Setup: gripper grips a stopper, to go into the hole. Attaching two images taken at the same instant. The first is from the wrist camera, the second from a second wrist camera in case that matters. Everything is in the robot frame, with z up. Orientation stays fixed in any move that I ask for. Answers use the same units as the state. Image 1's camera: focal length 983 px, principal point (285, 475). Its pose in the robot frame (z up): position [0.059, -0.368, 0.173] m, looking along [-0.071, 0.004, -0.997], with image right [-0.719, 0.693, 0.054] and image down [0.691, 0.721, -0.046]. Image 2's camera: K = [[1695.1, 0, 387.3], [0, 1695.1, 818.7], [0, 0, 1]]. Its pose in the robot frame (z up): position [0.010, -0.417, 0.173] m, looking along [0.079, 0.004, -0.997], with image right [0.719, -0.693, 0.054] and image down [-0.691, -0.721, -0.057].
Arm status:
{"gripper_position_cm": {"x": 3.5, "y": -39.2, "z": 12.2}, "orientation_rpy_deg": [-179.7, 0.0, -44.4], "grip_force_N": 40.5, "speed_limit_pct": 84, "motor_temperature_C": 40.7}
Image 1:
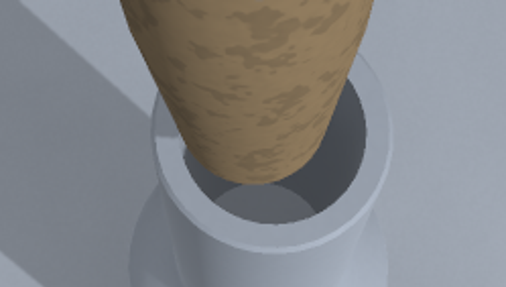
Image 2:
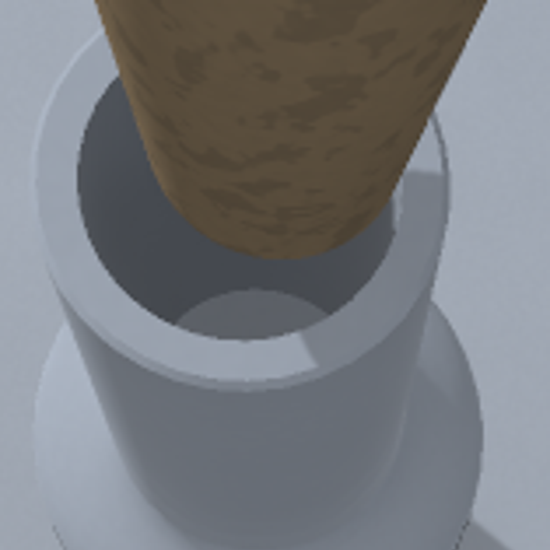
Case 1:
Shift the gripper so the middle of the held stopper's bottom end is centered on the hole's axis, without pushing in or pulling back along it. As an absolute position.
{"x": 3.3, "y": -39.1, "z": 12.2}
